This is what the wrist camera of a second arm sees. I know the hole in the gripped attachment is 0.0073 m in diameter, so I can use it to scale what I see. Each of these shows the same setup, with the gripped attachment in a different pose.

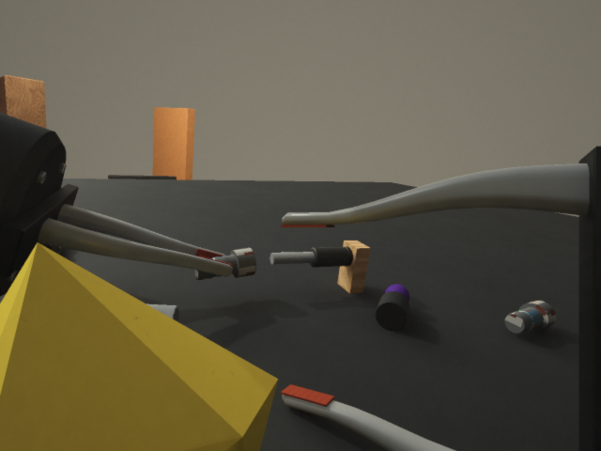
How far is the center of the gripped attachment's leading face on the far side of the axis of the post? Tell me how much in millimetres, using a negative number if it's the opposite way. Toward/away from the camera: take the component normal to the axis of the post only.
0.5

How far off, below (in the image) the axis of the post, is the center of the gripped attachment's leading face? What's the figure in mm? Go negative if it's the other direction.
1.2

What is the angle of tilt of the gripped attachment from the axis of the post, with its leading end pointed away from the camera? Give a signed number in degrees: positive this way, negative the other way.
4

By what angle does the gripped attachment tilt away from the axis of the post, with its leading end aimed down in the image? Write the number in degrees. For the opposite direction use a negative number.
-7

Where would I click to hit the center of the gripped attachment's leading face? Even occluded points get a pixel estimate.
x=251, y=261

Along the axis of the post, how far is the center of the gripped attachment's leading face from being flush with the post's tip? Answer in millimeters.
12.2 mm

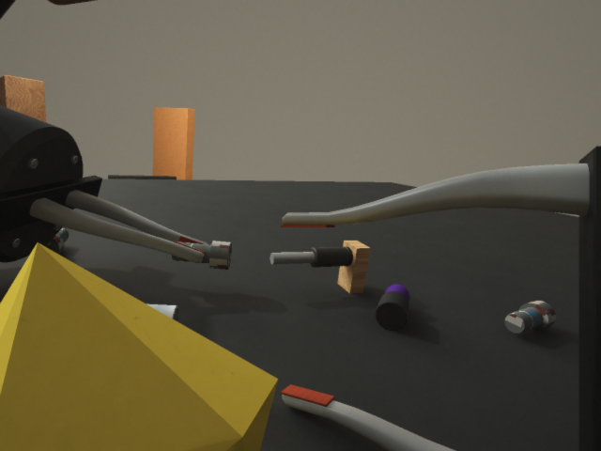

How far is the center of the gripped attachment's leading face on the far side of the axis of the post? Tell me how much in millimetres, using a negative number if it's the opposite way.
6.0

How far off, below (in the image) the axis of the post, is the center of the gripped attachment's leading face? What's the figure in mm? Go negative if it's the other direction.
-2.2

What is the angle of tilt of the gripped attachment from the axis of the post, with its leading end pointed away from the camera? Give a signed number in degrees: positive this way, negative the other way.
-19

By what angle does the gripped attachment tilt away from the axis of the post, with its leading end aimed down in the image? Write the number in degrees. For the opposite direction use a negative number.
7

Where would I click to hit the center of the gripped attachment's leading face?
x=229, y=255

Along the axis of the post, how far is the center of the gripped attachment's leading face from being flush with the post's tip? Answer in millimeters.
23.2 mm

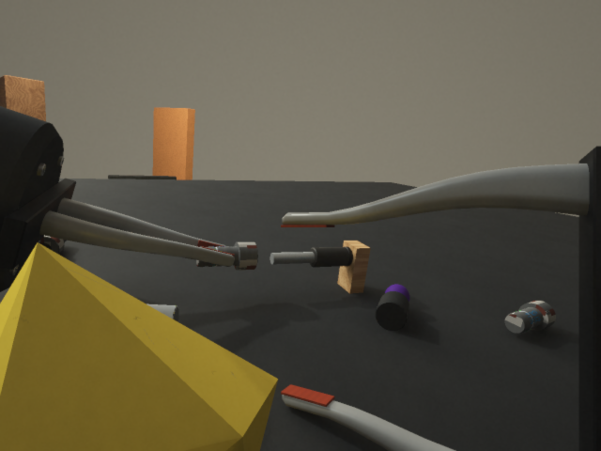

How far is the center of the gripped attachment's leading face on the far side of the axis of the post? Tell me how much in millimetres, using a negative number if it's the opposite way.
-1.7

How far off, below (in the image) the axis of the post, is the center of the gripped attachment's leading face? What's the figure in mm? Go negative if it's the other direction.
-2.0

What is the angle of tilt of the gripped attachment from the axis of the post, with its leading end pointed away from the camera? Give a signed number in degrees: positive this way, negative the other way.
0

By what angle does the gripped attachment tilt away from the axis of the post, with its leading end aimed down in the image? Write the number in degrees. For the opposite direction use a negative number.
0

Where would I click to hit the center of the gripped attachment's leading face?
x=254, y=255

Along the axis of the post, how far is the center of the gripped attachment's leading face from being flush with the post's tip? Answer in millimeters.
11.2 mm

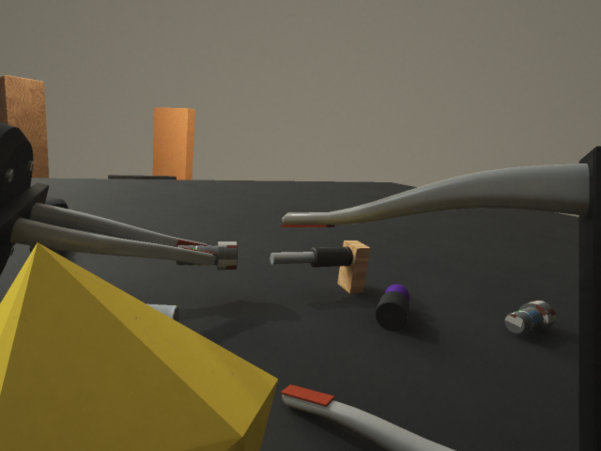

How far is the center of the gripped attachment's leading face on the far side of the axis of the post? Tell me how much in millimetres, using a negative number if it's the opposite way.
-0.8

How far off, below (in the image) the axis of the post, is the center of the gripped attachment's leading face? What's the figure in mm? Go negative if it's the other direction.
-2.2

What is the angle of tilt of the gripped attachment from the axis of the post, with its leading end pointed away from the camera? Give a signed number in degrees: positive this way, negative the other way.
-9

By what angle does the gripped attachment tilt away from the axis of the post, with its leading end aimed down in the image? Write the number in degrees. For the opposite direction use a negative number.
2

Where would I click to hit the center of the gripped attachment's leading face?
x=236, y=255

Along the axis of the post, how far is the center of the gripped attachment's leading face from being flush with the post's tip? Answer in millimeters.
21.1 mm
